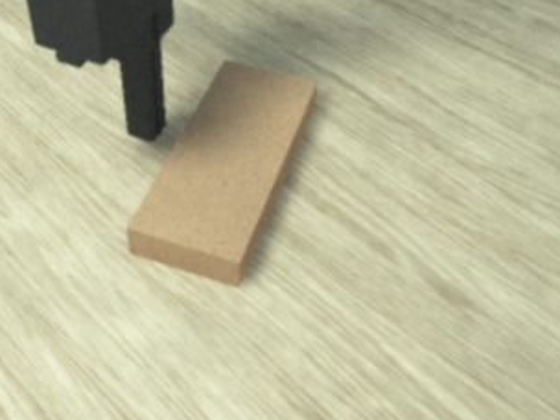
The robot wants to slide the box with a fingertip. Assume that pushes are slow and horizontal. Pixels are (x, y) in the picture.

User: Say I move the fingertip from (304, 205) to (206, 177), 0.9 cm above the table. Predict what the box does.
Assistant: It slides, and turns clockwise by about 30° (seen from above).
